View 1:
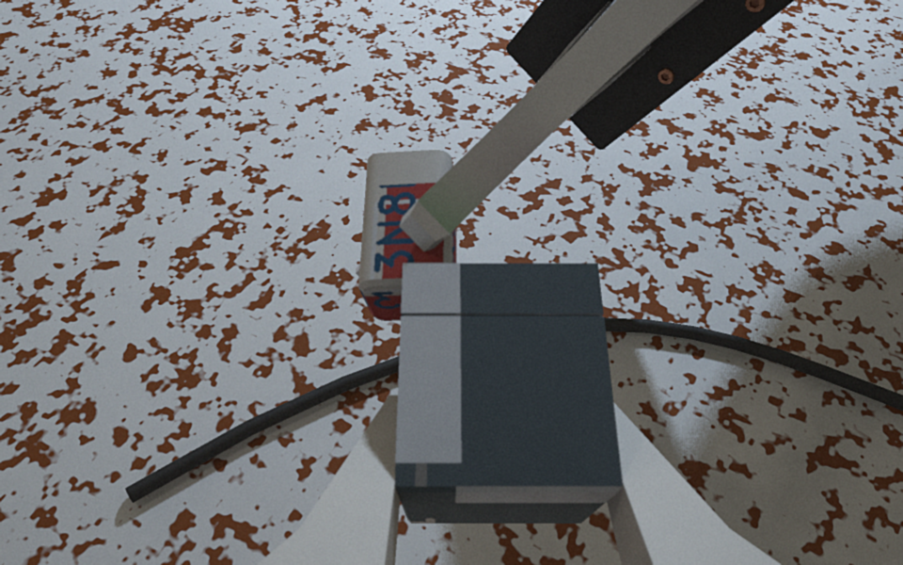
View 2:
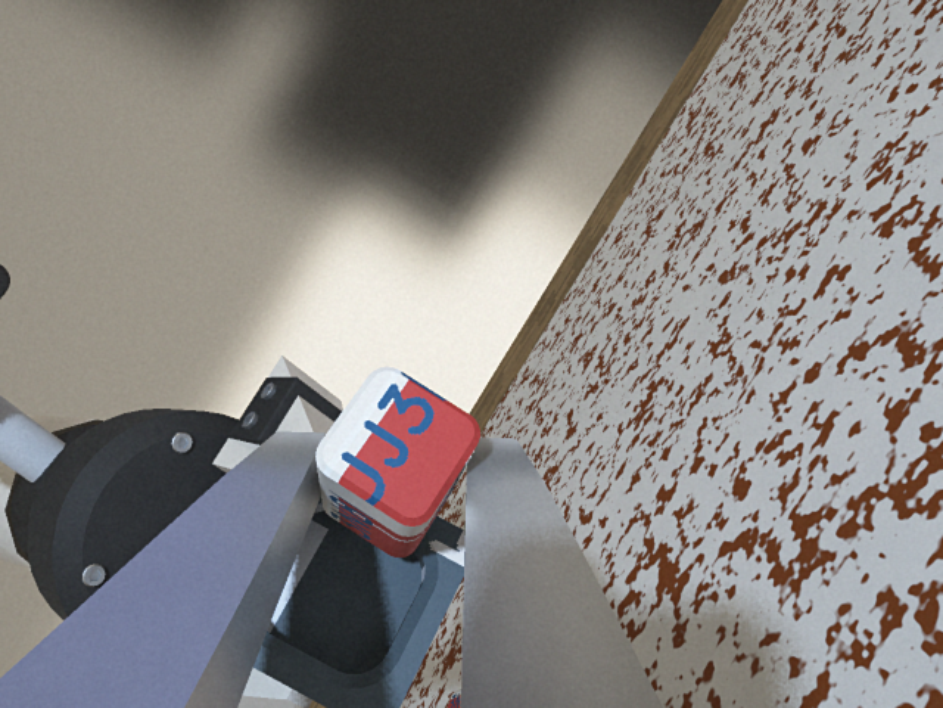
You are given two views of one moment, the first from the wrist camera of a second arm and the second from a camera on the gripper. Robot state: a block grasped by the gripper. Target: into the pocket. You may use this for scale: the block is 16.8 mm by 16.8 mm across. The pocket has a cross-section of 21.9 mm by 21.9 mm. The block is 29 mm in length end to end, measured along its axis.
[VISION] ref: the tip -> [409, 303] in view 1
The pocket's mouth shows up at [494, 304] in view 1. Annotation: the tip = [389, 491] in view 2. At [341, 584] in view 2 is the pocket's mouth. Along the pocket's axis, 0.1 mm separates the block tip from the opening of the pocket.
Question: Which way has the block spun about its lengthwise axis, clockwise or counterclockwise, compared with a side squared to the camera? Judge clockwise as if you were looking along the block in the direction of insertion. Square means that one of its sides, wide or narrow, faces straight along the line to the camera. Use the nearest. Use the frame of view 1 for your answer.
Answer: clockwise
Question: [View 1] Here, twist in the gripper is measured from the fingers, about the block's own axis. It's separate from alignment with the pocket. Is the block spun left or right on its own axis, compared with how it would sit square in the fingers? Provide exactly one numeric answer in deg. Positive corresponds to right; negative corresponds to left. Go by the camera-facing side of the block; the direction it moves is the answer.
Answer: -30
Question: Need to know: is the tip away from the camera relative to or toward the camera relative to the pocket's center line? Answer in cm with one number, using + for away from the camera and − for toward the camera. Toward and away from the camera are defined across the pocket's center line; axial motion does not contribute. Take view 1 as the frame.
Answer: 0.0
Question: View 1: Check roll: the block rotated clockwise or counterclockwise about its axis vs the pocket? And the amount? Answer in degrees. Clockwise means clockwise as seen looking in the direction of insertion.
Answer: clockwise, 5°
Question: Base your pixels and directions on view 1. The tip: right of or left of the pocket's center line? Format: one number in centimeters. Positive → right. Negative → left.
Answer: -1.6
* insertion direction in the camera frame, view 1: [0.00, 0.89, -0.46]
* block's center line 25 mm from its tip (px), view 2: [398, 451]
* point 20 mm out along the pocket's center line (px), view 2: [340, 567]
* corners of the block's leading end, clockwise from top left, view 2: [376, 427], [454, 478], [403, 558], [322, 505]
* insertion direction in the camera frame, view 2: [-0.13, 0.35, 0.93]
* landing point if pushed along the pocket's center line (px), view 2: [389, 491]
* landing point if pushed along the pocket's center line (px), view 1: [409, 304]
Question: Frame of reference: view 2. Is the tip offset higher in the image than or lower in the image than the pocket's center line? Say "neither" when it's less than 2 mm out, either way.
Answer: higher
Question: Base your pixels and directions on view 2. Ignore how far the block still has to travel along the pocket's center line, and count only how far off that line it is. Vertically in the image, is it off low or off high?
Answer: High
